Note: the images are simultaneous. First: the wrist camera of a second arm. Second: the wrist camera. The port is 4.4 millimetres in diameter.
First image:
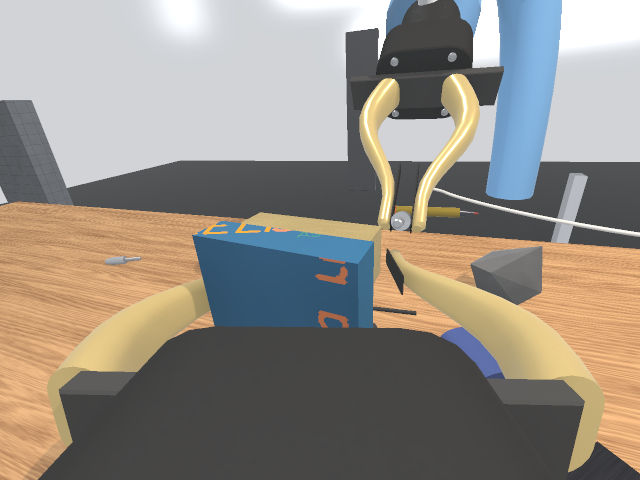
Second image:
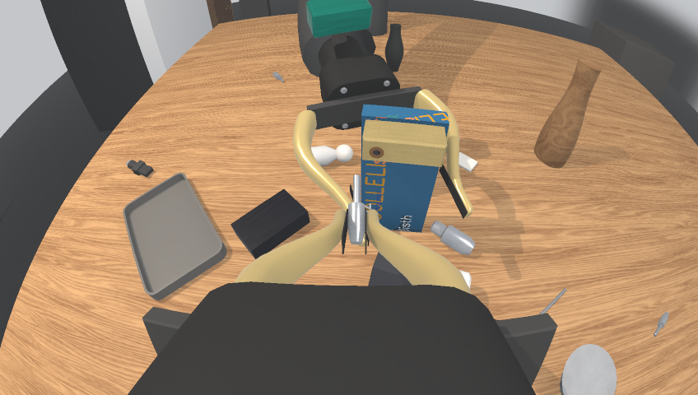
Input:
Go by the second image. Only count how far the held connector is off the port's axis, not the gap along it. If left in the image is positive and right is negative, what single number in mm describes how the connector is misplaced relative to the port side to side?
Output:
+9.4 mm
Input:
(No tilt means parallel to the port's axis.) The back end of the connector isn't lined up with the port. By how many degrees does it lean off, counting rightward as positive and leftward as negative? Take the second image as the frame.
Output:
+8°
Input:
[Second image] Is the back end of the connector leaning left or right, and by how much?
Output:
Right, 8°
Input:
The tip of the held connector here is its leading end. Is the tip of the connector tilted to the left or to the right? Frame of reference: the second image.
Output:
The tip is tilted to the left.
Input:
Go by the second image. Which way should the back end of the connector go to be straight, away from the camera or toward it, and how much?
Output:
Toward the camera, 17 degrees.
